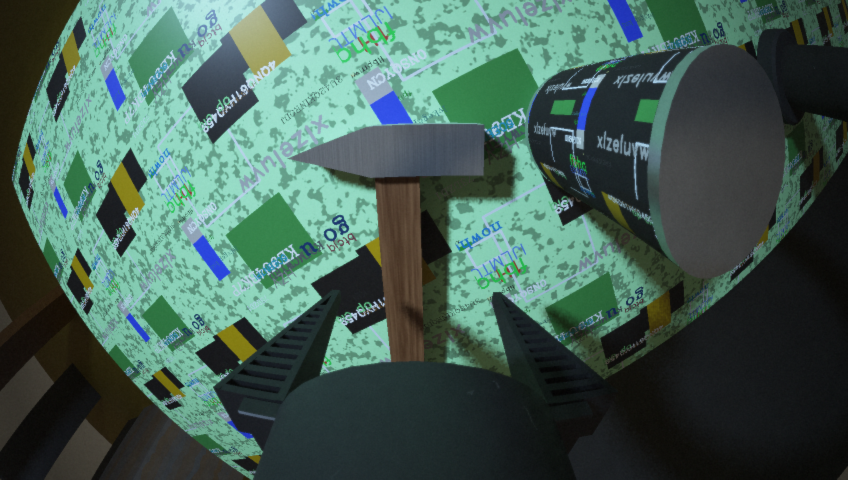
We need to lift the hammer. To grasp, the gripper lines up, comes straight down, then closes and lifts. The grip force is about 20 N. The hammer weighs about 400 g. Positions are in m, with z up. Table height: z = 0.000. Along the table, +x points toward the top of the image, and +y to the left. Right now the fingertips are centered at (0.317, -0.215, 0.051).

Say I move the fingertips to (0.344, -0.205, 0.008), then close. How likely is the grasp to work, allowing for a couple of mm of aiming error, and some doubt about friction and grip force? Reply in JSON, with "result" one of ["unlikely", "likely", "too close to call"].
{"result": "likely"}

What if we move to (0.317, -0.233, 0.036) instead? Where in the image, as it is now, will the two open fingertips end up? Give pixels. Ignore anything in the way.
(382, 279) and (520, 280)

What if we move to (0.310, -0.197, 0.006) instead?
(330, 265) and (447, 267)
